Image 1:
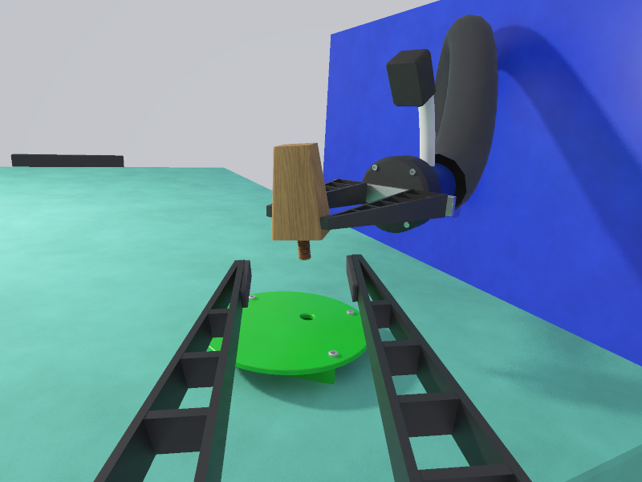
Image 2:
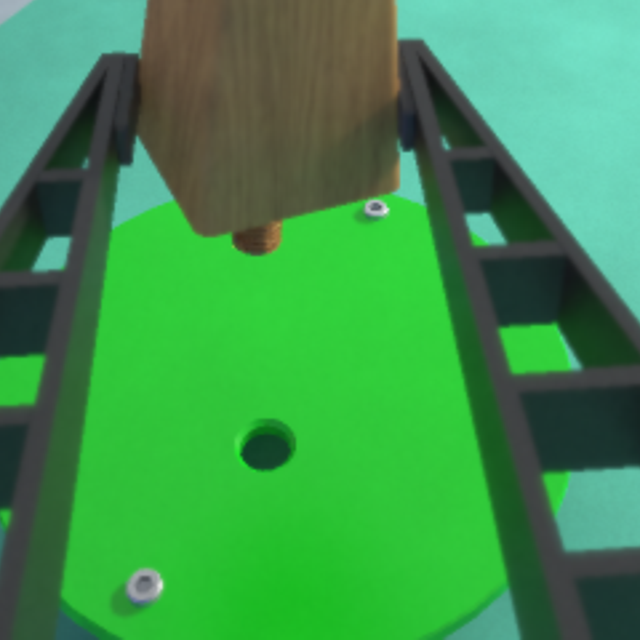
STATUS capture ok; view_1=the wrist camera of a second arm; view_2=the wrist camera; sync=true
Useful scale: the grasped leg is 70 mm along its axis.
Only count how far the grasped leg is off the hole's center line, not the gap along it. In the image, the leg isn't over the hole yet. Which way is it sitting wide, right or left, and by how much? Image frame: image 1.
Left, 3.6 mm

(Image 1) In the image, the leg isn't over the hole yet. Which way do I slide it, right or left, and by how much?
Right, 3.6 mm

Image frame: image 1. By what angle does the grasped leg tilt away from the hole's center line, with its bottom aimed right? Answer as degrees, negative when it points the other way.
7

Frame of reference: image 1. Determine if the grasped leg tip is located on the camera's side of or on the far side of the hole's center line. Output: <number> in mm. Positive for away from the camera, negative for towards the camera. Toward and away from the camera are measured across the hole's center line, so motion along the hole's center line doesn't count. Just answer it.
-4.1

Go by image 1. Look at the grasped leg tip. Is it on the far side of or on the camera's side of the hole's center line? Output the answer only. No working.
camera's side

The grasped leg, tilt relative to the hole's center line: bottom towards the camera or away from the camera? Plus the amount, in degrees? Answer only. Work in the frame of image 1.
0°
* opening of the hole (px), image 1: (307,316)
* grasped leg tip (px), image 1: (304,258)
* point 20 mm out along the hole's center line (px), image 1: (309,288)
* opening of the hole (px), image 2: (265,444)
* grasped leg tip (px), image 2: (256,240)
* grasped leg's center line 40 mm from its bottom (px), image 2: (269,10)
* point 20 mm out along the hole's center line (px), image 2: (260,365)
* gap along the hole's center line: 41.9 mm
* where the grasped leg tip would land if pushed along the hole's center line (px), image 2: (266,417)
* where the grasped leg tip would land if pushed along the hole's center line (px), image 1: (302,319)

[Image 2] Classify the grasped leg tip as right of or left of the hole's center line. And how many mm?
right, 0.6 mm
